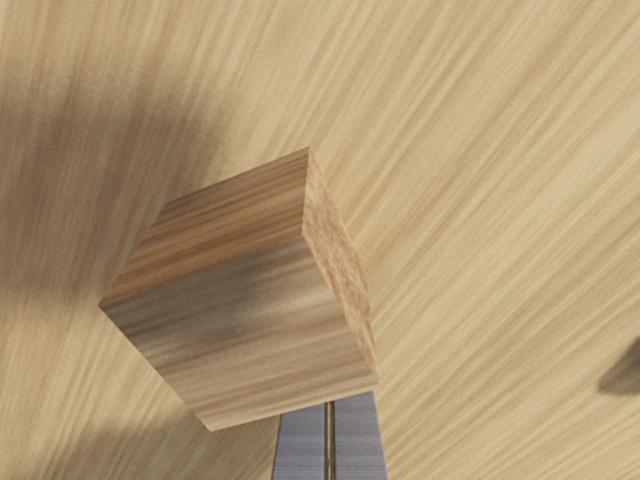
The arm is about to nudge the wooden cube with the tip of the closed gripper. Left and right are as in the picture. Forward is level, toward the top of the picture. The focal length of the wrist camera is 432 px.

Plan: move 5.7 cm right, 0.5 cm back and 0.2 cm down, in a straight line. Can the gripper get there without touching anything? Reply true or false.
true

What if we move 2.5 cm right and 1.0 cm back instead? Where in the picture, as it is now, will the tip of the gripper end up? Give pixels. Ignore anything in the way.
(432, 409)

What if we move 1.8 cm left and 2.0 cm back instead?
(257, 432)

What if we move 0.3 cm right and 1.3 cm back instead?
(339, 417)
